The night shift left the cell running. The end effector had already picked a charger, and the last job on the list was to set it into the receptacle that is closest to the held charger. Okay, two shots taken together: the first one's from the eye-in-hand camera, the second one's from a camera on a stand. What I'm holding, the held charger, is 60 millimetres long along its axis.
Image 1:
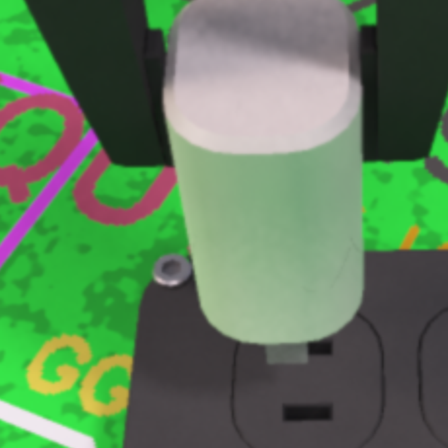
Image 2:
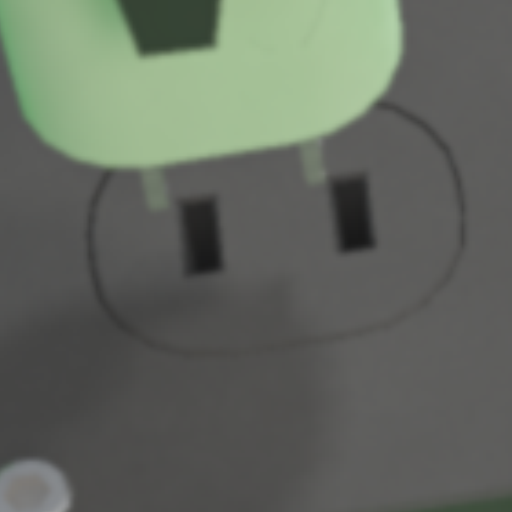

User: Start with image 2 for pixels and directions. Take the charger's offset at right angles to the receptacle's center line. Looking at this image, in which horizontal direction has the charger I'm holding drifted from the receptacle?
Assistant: To the left.

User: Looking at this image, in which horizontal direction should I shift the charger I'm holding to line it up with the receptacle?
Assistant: To the right.

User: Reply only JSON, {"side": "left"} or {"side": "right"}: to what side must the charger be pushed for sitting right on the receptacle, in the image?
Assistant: {"side": "right"}

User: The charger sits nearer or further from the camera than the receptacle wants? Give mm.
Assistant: Nearer, 3 mm.
